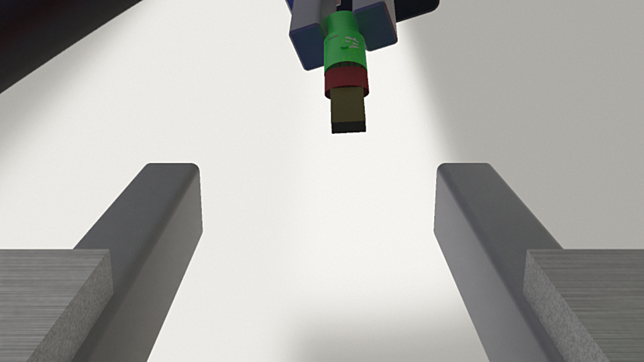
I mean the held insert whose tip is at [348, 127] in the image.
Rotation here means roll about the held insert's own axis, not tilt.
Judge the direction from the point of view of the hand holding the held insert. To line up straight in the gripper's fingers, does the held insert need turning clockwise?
yes
